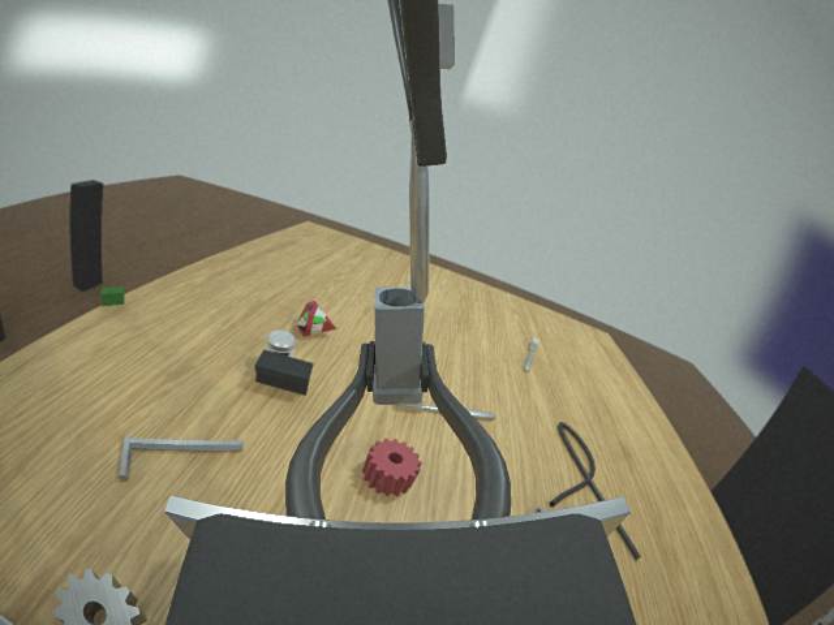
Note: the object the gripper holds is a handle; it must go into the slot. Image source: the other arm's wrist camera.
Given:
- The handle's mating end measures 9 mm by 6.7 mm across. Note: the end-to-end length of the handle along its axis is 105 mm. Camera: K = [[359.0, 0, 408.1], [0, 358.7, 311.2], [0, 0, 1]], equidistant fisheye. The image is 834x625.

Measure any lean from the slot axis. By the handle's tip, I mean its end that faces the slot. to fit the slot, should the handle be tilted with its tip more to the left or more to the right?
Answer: left
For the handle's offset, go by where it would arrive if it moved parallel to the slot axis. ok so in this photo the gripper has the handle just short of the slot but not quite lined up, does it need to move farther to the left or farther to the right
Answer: farther to the left
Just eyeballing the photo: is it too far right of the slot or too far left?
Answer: It's too far right.
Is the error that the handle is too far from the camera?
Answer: No
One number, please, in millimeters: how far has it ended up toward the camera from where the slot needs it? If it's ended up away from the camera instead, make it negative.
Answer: +2.5 mm
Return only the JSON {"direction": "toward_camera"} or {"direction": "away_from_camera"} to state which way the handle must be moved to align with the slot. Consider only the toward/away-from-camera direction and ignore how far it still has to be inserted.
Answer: {"direction": "away_from_camera"}
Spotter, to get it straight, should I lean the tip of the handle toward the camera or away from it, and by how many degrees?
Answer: Toward the camera, 2.3°
